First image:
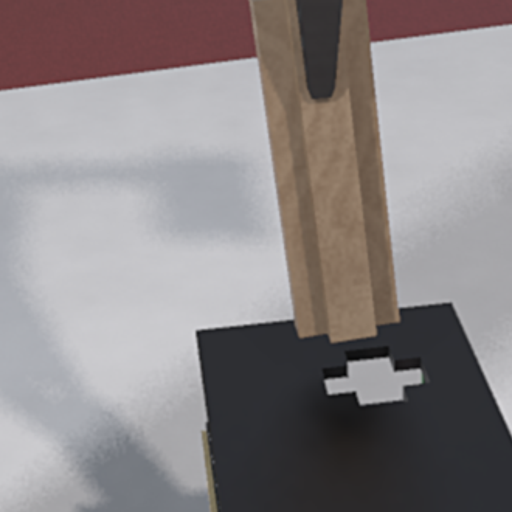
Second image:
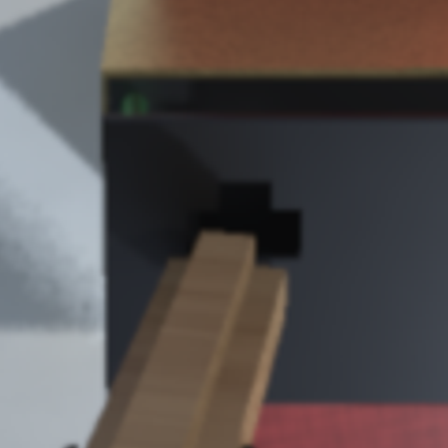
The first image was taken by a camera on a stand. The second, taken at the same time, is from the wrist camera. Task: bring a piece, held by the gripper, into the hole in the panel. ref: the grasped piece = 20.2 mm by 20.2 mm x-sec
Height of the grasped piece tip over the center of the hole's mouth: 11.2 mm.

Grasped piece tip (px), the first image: [346, 322]
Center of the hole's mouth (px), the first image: [375, 375]
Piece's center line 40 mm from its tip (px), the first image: [322, 124]
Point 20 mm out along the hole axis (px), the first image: [373, 290]
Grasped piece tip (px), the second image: [227, 286]
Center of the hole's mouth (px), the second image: [244, 234]
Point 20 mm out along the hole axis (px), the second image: [251, 281]
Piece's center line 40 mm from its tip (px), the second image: [181, 415]
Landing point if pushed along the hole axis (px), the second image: [224, 260]
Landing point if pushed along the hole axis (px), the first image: [347, 368]
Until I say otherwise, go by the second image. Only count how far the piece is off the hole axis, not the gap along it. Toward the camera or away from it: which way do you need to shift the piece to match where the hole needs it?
Toward
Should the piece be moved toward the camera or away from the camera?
toward the camera
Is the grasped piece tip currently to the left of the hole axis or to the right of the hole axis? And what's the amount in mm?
Left, 4.3 mm
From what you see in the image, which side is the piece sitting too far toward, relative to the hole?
The left
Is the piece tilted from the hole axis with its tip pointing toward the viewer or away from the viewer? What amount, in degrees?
Toward, 1 deg
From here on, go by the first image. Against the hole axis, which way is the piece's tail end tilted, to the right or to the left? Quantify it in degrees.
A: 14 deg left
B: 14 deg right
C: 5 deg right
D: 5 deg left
D
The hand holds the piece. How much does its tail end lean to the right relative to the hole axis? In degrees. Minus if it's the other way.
-5
